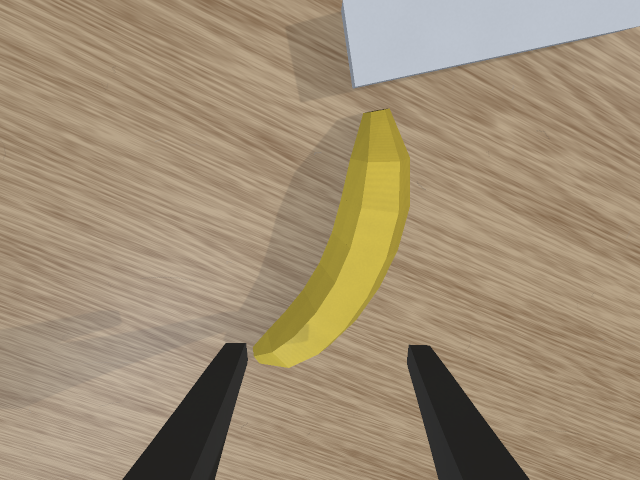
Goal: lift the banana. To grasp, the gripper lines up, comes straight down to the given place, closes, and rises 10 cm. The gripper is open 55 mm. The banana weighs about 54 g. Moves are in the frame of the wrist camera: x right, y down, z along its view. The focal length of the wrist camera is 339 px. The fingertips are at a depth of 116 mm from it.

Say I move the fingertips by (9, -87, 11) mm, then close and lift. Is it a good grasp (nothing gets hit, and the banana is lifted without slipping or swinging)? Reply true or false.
false

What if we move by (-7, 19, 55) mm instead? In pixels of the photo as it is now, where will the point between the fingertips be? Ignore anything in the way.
(311, 352)

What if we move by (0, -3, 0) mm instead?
(326, 342)
